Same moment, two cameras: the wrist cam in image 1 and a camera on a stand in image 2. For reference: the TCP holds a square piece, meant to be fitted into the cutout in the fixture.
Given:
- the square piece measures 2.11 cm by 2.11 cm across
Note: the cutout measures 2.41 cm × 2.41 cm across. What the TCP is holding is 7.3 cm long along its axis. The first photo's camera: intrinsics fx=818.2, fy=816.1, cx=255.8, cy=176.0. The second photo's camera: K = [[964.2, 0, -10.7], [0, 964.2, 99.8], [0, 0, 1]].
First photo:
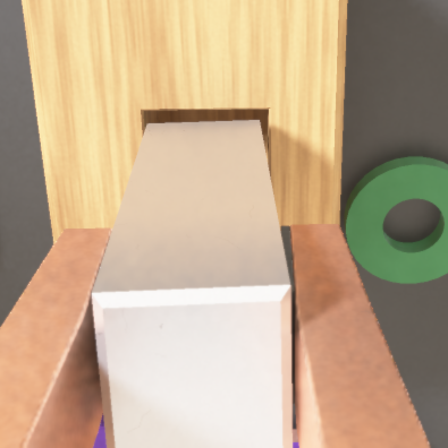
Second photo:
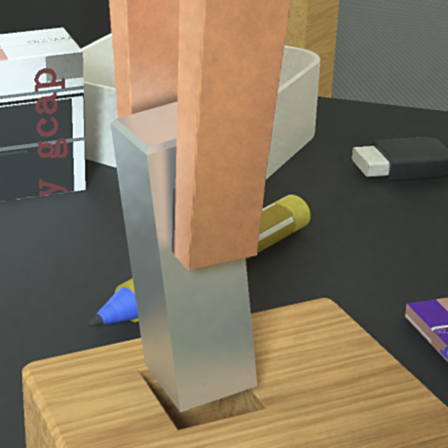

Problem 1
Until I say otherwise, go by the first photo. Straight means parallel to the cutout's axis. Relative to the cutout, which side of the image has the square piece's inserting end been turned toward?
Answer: Left

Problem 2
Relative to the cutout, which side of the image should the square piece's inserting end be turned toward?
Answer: Right

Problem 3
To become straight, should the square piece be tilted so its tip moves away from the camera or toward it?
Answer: It should be tilted so its tip moves toward the camera.
